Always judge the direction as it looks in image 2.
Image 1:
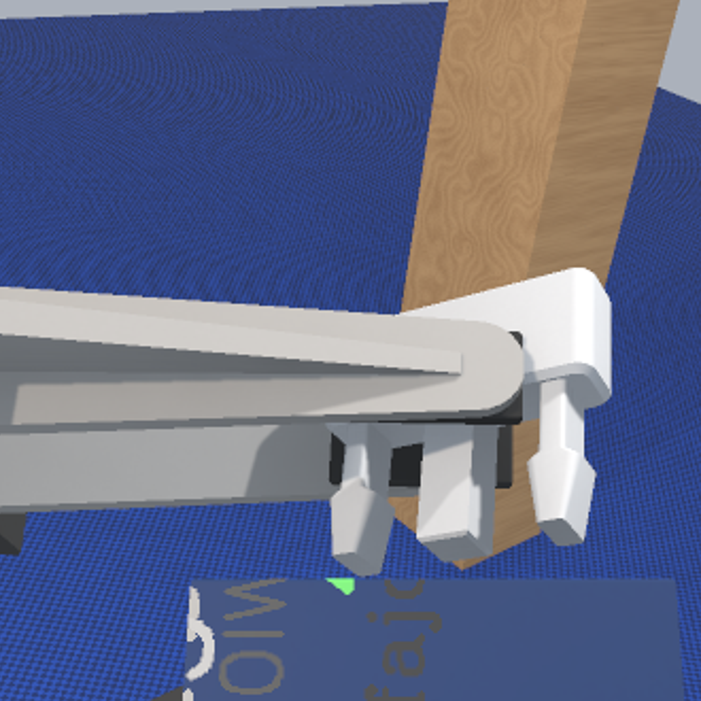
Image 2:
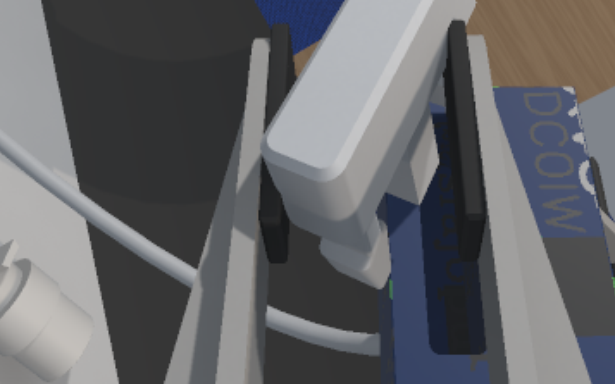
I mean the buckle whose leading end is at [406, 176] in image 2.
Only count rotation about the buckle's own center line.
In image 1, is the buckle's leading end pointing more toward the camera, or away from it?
toward
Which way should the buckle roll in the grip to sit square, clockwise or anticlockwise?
anticlockwise
